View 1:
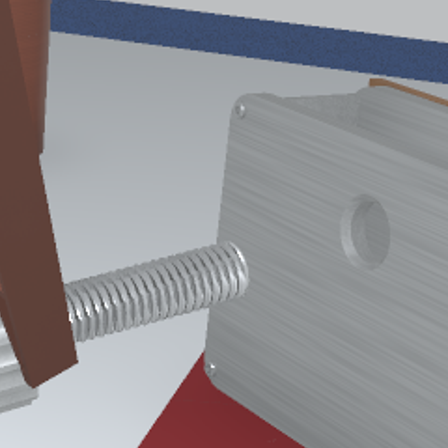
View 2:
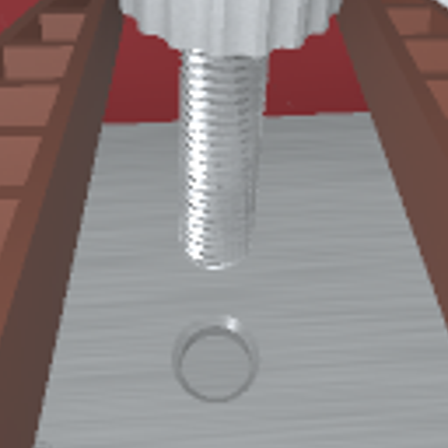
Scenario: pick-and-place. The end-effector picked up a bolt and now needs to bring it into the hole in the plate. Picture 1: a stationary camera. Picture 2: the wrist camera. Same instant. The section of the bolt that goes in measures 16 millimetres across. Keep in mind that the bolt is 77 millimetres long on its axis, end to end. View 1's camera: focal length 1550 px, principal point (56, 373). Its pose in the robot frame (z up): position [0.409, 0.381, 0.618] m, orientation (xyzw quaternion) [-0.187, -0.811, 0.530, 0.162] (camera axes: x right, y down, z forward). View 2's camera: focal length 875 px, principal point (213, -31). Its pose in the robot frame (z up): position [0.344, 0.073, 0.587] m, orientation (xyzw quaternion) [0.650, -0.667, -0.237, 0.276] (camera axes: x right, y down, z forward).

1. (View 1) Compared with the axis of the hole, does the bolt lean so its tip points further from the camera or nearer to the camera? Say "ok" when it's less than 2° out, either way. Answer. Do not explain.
nearer
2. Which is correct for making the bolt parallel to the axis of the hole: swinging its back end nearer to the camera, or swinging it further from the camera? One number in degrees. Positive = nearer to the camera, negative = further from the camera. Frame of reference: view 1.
+6
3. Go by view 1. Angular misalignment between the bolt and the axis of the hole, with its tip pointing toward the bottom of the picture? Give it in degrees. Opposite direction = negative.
-7
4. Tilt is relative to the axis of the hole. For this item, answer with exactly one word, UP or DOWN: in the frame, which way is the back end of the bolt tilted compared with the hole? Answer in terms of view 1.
DOWN
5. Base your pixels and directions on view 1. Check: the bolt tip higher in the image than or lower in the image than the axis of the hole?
lower
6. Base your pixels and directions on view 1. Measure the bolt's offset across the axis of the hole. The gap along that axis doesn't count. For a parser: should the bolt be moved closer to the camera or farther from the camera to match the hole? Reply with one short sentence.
It should be moved closer to the camera.
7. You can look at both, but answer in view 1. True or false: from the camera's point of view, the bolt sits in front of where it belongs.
False
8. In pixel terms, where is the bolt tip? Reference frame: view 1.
(234, 269)
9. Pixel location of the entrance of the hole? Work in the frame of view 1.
(364, 232)
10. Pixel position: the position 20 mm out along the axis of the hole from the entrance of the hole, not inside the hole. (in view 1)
(306, 239)
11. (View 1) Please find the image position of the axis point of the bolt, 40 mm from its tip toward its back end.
(99, 305)
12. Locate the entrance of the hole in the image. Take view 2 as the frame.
(215, 357)
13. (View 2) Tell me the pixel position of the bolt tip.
(215, 240)
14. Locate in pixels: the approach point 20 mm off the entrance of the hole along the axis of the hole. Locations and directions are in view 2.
(215, 318)
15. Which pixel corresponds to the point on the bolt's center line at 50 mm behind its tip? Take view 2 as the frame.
(224, 56)
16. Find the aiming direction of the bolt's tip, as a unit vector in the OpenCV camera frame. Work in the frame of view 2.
[-0.03, 0.83, 0.55]
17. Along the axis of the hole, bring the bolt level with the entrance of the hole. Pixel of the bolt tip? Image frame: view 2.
(215, 331)
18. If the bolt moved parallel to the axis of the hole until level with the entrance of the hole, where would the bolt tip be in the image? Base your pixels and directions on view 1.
(361, 254)
